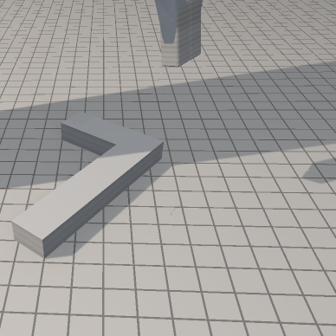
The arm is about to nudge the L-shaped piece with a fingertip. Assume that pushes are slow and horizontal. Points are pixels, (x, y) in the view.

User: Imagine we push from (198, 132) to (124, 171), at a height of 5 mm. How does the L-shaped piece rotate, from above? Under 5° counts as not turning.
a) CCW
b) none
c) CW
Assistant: c
